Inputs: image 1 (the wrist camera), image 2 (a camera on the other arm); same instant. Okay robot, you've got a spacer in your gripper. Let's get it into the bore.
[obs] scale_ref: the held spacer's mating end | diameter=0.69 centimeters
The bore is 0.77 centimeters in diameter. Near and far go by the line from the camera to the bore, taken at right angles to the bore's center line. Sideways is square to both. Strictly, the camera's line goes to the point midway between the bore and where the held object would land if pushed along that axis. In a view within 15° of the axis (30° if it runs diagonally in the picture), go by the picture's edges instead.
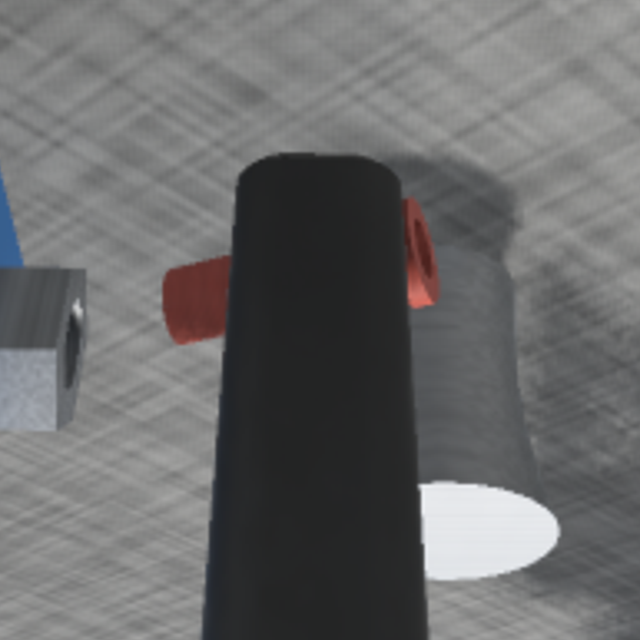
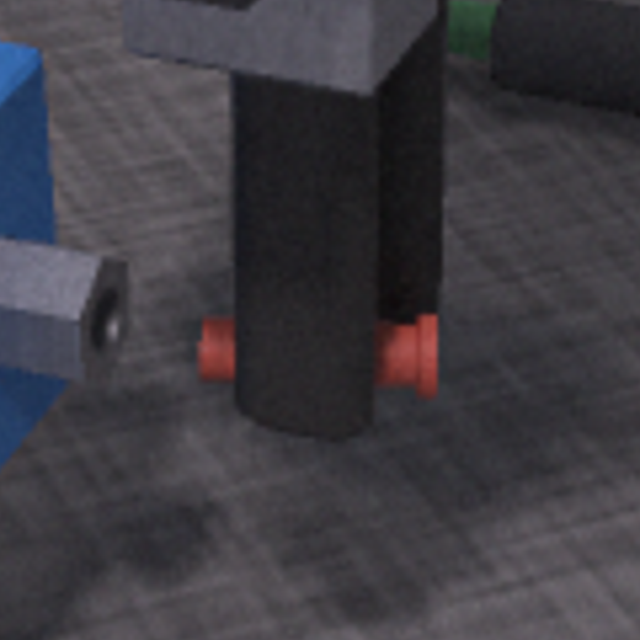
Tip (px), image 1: (176, 306)
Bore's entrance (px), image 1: (72, 344)
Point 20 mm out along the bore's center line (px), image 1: (274, 350)
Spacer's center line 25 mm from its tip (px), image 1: (415, 250)
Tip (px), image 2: (201, 348)
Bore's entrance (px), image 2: (105, 320)
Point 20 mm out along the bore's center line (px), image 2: (276, 356)
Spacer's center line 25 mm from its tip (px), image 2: (428, 356)
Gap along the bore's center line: 10.2 mm
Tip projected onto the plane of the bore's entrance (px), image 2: (116, 331)
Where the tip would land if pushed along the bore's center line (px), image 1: (75, 303)
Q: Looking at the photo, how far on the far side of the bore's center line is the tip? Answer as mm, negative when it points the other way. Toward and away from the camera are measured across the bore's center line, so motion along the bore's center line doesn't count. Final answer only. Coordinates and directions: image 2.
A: 3.6
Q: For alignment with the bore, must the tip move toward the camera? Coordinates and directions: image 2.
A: Yes
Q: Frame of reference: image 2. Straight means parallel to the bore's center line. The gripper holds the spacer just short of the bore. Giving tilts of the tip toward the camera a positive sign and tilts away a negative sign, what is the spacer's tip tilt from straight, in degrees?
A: +19.0°
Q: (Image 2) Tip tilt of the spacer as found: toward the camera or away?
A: As found, the tip is tilted 19.0° toward the camera.
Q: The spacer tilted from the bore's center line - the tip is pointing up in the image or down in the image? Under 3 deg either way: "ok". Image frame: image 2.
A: Down
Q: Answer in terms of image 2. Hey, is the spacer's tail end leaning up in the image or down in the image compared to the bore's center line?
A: Up
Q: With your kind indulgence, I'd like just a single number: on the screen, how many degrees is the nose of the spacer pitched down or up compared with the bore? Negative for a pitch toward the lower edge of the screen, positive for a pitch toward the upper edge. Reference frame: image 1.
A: -11.6°
